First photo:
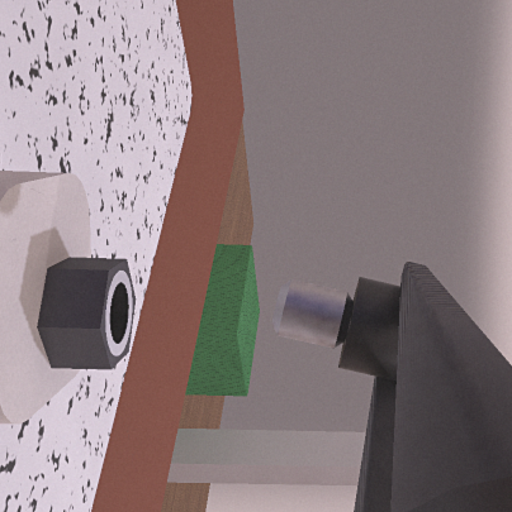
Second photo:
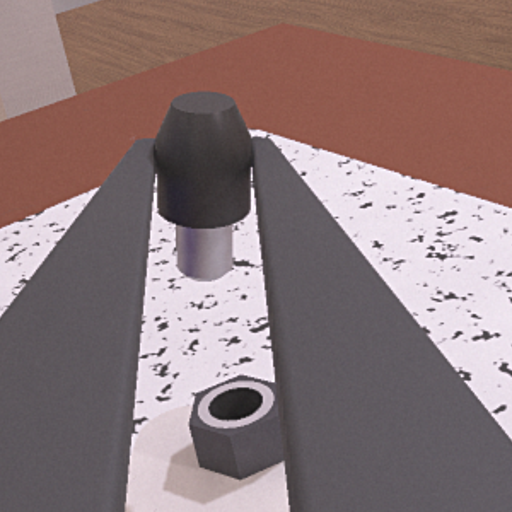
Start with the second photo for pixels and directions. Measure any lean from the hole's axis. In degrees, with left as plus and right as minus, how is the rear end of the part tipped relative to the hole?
-11°

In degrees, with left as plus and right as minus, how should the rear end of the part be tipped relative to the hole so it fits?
+11°

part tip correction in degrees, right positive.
11

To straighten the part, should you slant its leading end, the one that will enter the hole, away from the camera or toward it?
toward

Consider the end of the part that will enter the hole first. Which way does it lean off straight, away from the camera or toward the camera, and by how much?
Away from the camera, 3°

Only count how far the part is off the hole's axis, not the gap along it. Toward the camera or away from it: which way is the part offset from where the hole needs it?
Away

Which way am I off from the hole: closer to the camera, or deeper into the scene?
Deeper into the scene.
